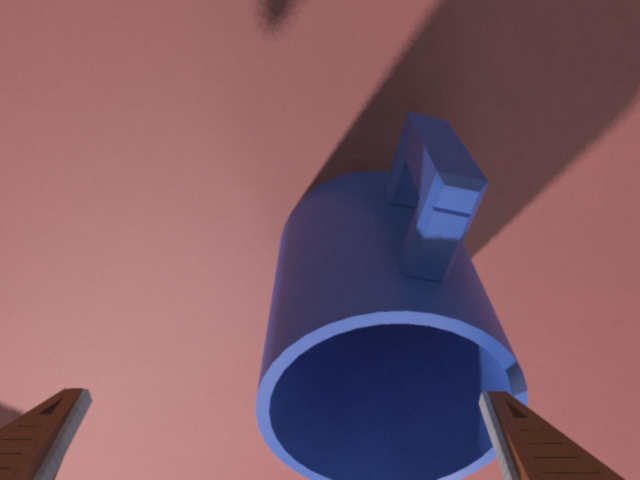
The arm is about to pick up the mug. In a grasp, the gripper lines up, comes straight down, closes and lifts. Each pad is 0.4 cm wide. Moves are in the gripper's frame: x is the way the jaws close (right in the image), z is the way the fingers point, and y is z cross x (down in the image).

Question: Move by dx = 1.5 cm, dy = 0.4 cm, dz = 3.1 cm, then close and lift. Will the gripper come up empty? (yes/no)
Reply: no
